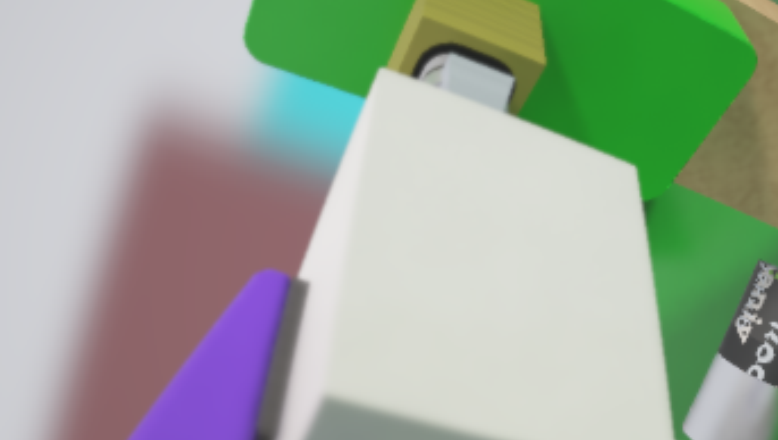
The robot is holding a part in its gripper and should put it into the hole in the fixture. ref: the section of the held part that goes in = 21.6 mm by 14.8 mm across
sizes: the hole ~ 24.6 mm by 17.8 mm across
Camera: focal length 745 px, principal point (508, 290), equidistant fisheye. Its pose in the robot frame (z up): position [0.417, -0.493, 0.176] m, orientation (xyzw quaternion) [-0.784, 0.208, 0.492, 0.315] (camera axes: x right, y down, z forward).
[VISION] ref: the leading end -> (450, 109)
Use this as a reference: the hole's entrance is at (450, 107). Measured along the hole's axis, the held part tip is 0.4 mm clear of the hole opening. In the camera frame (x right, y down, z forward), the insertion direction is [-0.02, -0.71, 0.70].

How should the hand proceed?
It's lined up and straight, so slide it straight in.

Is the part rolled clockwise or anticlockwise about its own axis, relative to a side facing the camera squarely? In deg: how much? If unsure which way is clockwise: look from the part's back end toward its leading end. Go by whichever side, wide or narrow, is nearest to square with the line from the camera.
Clockwise, 18.6°

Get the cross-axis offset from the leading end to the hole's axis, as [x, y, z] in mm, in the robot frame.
[0.0, 0.0, 0.0]

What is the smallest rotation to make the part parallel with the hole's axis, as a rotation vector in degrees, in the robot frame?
[0, 0, 0]

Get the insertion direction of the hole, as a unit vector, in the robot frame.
[0.00, 1.00, 0.00]

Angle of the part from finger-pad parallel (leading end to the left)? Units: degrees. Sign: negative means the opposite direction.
0.0

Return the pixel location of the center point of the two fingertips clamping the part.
(434, 333)

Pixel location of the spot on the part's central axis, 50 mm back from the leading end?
(433, 324)

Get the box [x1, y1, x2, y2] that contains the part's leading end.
[400, 54, 502, 159]

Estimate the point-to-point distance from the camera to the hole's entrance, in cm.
13.2 cm

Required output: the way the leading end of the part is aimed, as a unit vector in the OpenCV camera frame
[-0.02, -0.71, 0.70]

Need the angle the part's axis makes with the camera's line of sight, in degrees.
31.8°

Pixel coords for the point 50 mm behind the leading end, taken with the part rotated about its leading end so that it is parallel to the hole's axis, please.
(433, 324)

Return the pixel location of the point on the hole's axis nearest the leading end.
(450, 109)

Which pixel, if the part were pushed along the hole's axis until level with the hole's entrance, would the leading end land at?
(450, 107)
